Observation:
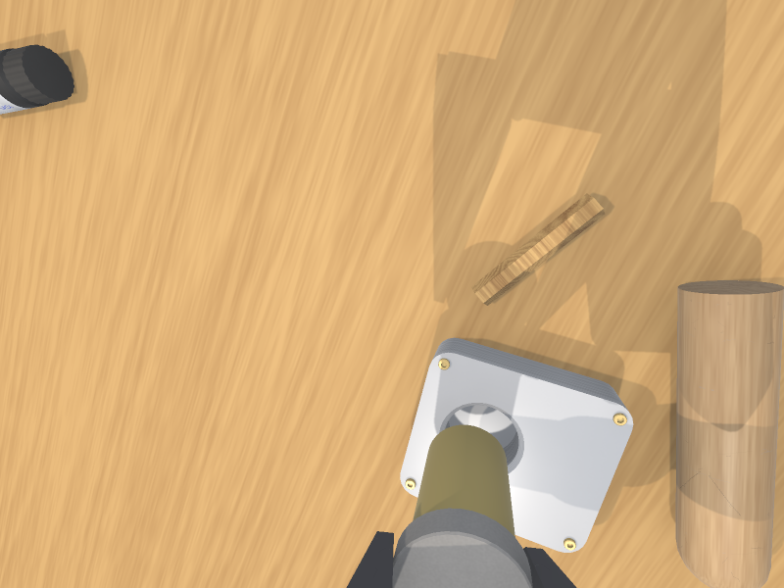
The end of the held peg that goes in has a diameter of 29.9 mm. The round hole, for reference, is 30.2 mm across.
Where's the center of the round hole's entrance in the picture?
(480, 441)

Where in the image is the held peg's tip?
(466, 461)

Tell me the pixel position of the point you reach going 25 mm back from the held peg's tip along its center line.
(464, 504)

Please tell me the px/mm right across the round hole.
2.5

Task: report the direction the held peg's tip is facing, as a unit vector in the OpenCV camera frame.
[0.20, -0.17, 0.96]

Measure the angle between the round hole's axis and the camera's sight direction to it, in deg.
29

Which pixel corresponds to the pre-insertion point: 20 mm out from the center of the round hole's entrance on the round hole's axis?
(478, 470)

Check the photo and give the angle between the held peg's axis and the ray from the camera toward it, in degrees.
31

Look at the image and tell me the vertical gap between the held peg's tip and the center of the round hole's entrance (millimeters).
12.8

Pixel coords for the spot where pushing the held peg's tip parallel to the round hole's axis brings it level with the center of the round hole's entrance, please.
(468, 443)

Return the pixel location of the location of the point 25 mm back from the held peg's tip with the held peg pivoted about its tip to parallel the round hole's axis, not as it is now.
(460, 504)

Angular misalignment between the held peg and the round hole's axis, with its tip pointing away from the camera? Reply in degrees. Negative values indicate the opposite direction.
1

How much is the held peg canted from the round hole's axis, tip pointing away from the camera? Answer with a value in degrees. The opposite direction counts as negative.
1

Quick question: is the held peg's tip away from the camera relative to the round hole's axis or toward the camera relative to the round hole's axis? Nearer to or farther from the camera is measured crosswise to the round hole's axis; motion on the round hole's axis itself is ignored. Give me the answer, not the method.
away

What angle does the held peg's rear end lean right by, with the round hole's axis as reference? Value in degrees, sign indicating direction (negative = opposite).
2

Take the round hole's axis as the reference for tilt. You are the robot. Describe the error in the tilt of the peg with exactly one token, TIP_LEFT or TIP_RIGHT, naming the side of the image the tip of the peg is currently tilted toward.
TIP_LEFT
